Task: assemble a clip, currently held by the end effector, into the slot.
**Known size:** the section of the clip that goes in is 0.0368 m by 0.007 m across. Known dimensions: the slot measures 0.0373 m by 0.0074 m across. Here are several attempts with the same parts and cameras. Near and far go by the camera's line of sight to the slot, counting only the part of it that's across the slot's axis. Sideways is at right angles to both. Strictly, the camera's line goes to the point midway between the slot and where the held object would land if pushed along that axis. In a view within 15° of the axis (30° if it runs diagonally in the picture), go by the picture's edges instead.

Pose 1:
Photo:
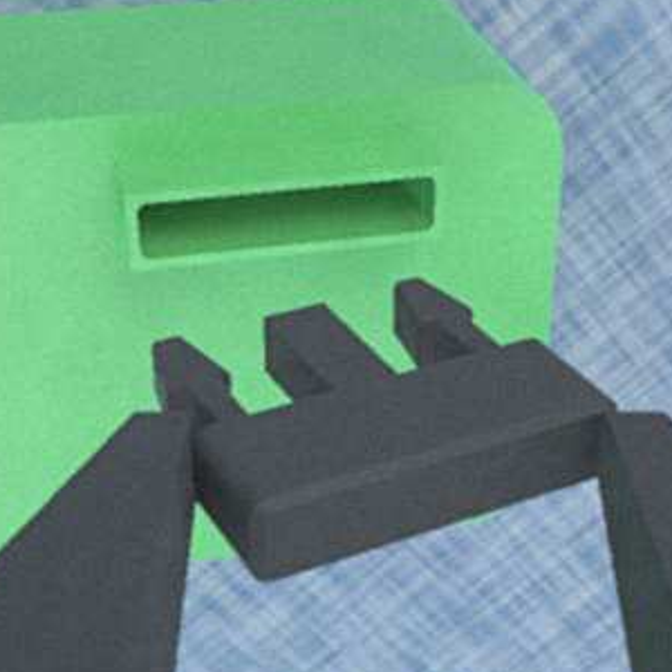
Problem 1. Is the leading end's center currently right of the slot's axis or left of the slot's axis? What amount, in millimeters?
6 mm left
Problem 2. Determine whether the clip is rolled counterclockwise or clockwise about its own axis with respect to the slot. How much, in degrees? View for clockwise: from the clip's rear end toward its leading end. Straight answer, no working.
0 degrees
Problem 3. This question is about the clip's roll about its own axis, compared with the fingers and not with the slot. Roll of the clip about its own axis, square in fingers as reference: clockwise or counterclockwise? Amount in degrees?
1 degree clockwise
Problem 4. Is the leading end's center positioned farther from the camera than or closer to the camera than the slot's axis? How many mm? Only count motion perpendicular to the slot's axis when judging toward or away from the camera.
1 mm farther
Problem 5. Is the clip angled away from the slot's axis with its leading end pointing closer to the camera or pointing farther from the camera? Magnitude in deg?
7 degrees closer
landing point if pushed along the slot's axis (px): (252, 243)

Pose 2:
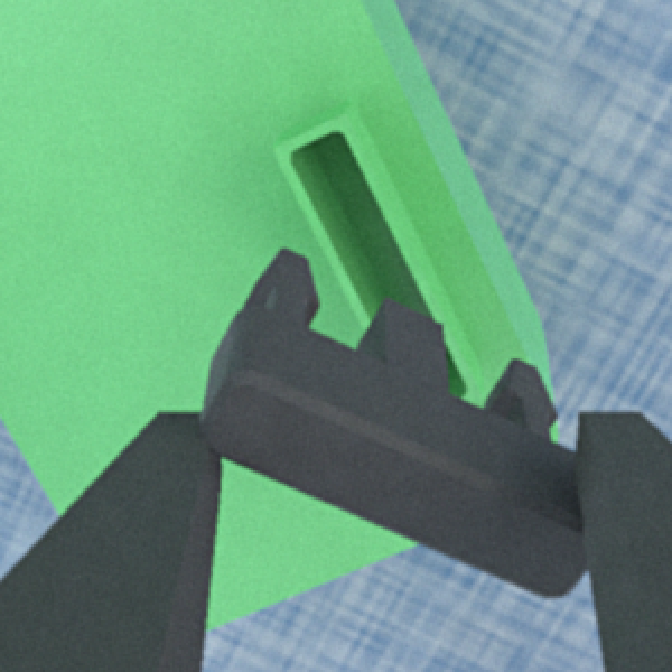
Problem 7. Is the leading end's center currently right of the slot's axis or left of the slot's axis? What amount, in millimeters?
3 mm right
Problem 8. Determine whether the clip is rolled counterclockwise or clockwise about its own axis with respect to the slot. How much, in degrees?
36 degrees counterclockwise
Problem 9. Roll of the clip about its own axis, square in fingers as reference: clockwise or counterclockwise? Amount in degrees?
28 degrees clockwise
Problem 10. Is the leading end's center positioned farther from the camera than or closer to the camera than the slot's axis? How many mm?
1 mm farther
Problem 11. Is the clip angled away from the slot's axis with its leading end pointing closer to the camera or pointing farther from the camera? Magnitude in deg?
9 degrees closer
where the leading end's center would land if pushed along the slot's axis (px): (405, 287)

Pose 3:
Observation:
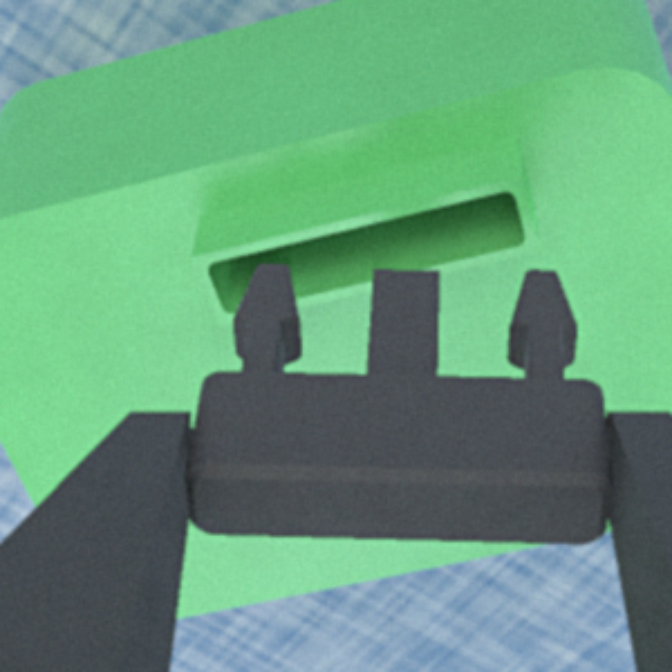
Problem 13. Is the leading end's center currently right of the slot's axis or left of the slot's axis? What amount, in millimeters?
5 mm right
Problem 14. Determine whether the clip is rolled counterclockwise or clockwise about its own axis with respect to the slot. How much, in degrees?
16 degrees clockwise
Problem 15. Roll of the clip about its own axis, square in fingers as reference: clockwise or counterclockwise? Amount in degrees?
1 degree counterclockwise
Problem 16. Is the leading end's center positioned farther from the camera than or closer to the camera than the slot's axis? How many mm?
2 mm closer
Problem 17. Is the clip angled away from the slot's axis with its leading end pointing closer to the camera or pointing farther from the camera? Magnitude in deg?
7 degrees closer
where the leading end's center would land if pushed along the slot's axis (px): (406, 242)

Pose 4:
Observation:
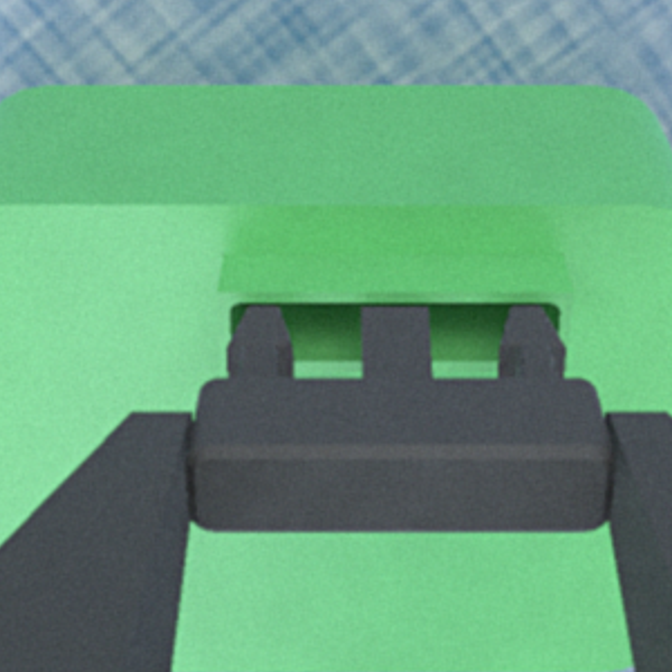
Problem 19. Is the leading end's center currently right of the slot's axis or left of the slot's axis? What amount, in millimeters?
0 mm
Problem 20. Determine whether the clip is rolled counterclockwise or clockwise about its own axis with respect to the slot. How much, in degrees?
0 degrees
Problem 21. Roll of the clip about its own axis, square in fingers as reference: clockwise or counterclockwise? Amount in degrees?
0 degrees
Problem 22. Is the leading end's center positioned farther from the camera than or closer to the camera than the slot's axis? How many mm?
0 mm
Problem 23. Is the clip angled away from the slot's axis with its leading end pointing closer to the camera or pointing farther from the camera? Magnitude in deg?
0 degrees
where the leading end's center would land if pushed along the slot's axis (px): (394, 332)

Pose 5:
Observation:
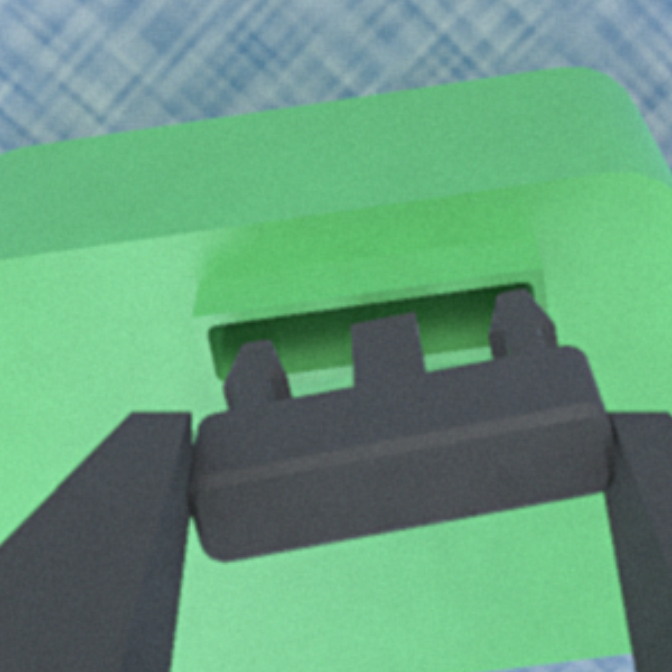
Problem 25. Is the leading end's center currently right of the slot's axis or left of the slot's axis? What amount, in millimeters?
2 mm right
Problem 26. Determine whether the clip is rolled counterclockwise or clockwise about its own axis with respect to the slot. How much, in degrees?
3 degrees counterclockwise
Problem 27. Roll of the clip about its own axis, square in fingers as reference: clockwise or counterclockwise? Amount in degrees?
11 degrees counterclockwise
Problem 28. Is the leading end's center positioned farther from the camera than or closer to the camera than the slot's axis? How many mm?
1 mm farther
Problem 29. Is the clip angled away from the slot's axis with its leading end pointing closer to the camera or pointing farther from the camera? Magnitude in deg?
2 degrees farther
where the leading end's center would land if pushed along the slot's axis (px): (388, 342)

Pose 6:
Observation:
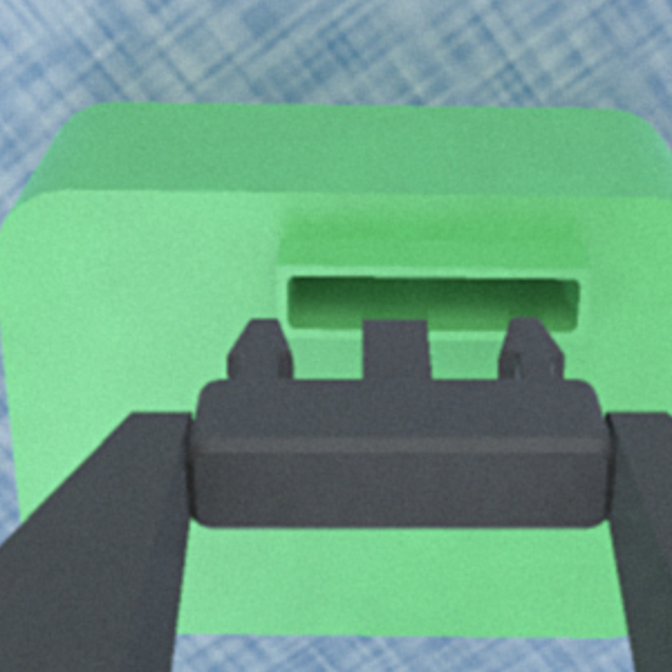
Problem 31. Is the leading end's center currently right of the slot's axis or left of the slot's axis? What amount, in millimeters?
5 mm left
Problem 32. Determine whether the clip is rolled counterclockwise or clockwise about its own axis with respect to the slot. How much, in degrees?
1 degree counterclockwise
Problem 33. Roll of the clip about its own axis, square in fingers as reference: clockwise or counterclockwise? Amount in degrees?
0 degrees
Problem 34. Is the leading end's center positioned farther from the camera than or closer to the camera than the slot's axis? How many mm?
4 mm closer
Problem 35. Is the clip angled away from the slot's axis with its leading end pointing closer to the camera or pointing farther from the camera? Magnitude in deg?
0 degrees
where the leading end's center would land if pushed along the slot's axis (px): (391, 274)

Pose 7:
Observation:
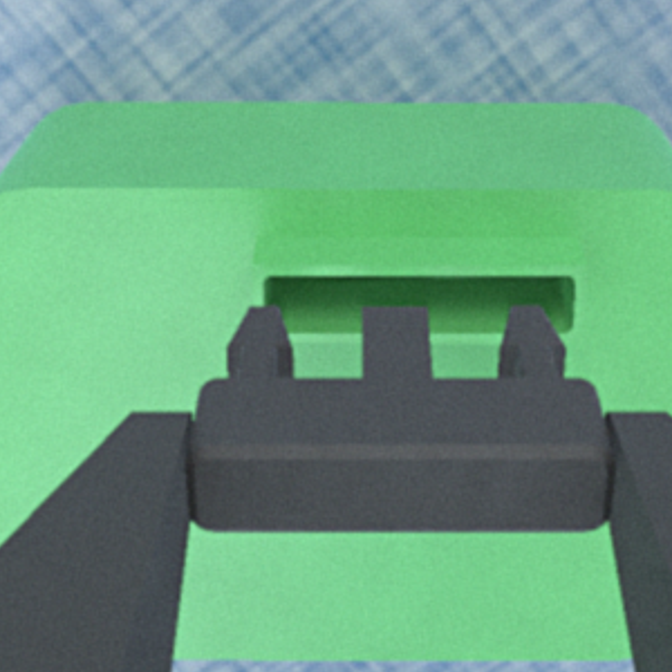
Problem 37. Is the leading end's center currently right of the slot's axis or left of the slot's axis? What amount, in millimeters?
3 mm left
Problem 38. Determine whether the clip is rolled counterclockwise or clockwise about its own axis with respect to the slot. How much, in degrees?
0 degrees
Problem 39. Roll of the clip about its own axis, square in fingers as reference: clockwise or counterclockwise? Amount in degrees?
0 degrees
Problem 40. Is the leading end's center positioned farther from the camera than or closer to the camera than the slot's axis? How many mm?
1 mm closer
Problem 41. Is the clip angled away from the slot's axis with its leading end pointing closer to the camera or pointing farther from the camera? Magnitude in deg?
5 degrees closer
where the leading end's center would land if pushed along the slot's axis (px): (393, 298)
